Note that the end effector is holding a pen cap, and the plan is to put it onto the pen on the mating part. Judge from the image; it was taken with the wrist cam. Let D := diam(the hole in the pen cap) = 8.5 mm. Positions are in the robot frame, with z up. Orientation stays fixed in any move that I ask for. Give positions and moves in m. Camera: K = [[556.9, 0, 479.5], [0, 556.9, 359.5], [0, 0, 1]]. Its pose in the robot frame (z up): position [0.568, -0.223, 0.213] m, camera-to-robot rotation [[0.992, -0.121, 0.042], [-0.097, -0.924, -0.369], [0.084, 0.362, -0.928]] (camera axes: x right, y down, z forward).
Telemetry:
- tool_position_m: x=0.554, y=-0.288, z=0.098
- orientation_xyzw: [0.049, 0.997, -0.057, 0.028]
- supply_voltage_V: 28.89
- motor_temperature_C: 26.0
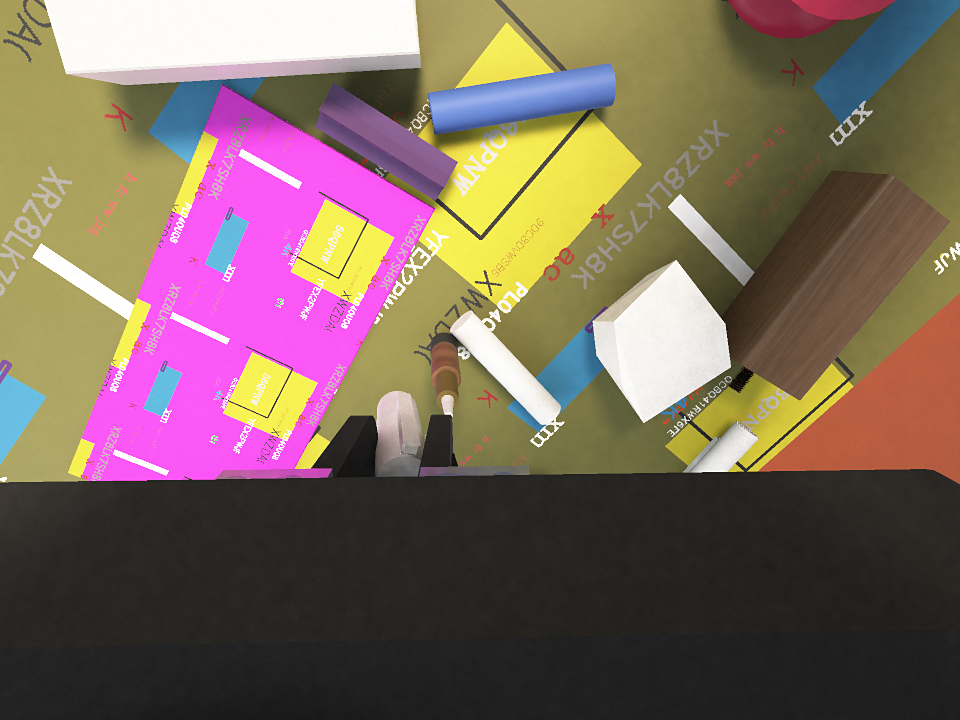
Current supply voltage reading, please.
28.89 V
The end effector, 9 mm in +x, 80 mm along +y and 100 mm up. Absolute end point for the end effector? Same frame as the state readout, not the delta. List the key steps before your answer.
Now at x=0.554, y=-0.288, z=0.098
Move by x=0.009, y=0.080, z=0.100
x: 0.554 + 0.009 = 0.563
y: -0.288 + 0.080 = -0.208
z: 0.098 + 0.100 = 0.198
Answer: x=0.563, y=-0.208, z=0.198
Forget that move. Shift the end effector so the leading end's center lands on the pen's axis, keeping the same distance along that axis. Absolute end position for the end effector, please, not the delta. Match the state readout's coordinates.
x=0.569, y=-0.293, z=0.098
